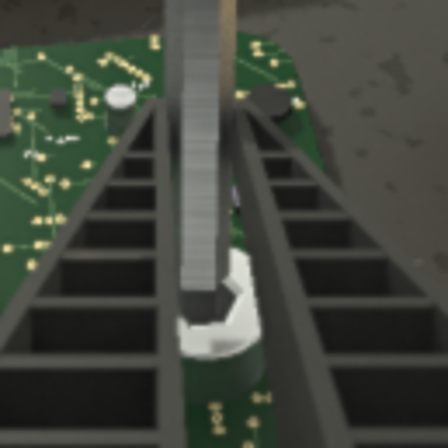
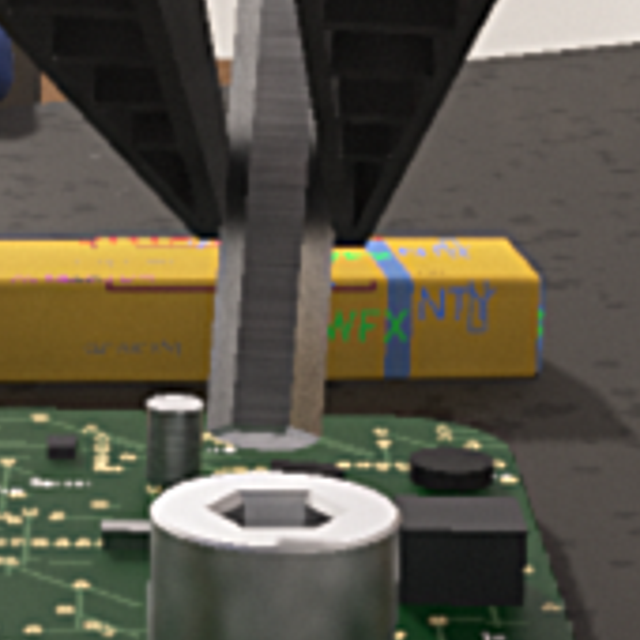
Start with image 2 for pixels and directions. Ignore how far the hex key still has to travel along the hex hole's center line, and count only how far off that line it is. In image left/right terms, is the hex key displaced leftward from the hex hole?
Yes
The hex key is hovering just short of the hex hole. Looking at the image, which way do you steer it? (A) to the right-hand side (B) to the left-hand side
A
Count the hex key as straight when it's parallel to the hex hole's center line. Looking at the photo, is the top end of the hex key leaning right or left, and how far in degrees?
Right, 2°
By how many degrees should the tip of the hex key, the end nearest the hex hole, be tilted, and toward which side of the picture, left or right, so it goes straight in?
2° to the right
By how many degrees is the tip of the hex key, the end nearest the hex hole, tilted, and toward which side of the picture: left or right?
2° to the left
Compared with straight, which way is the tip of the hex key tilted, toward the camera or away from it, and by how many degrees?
Toward the camera, 27°
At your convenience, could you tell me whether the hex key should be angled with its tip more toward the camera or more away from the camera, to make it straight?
Away
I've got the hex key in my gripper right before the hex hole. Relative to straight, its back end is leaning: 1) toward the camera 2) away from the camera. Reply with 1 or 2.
2
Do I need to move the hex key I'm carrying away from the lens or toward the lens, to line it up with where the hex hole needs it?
I need to move it away from the lens.
